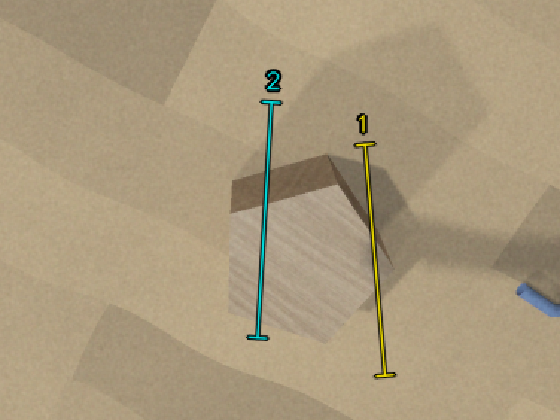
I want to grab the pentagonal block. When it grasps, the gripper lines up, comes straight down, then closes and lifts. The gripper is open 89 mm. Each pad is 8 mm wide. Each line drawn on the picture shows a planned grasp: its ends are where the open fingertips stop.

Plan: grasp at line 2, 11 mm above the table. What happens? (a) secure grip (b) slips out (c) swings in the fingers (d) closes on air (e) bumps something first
a
